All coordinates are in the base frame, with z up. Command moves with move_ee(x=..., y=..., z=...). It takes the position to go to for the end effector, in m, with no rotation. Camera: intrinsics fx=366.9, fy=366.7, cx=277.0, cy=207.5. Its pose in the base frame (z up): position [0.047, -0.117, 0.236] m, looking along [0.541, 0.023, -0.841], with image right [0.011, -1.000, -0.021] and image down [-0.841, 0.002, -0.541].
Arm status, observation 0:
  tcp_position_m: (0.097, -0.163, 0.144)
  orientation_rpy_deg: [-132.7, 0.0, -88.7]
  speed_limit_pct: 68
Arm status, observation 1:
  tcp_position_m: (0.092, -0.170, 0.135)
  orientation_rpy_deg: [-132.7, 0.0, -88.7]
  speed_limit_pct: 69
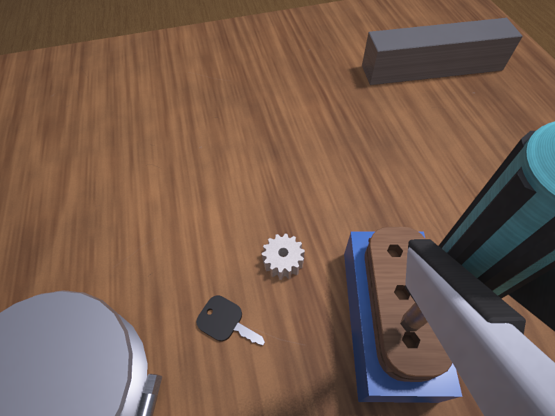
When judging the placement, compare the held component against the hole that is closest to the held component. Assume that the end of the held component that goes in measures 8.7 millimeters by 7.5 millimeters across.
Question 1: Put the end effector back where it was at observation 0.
move_ee(x=0.097, y=-0.163, z=0.144)
